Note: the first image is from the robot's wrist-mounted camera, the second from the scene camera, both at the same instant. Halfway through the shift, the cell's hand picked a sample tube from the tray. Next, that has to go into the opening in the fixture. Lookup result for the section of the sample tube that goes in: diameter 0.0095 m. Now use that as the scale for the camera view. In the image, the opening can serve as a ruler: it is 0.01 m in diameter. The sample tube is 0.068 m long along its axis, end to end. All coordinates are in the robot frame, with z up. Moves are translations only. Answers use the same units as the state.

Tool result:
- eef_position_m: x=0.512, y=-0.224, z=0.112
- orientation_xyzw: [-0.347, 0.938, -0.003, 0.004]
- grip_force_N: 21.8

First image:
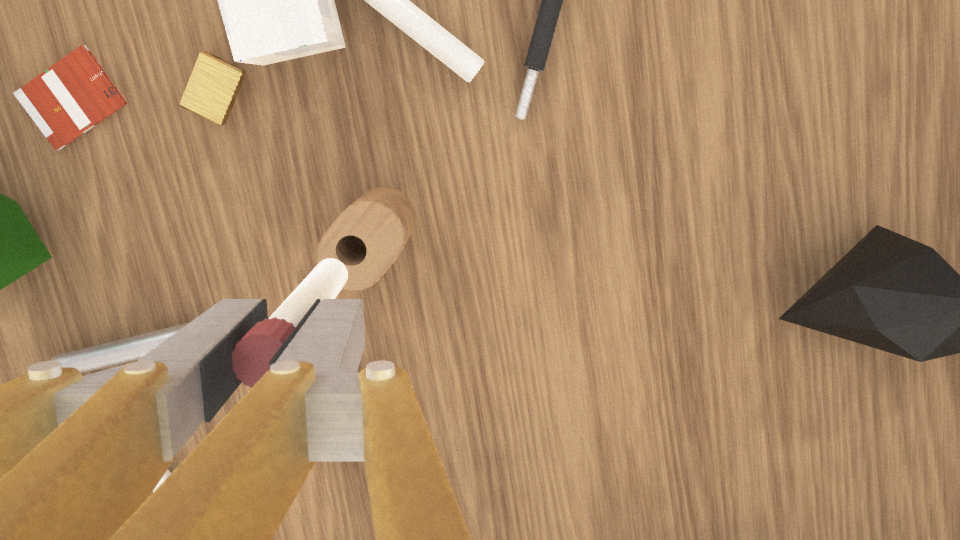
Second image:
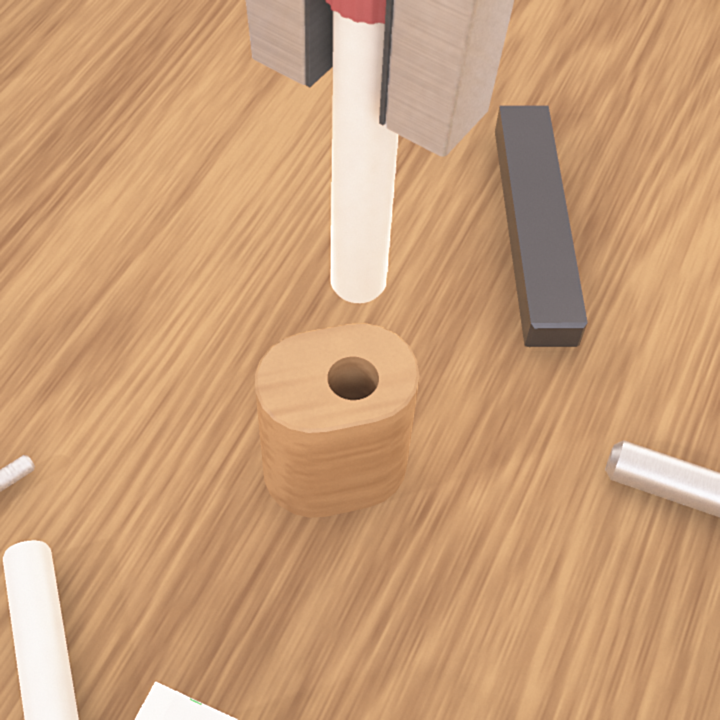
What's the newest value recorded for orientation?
[-0.347, 0.938, -0.003, 0.004]
